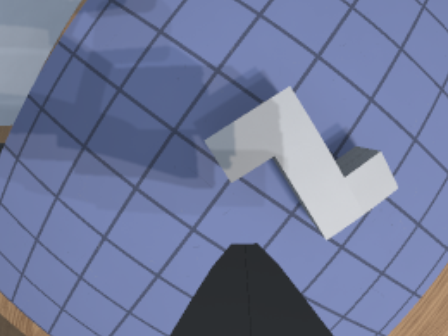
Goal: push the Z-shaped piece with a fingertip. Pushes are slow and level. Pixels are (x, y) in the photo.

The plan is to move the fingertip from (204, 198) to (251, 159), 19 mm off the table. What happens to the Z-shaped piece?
It slides, and turns clockwise by about 15° (seen from above).
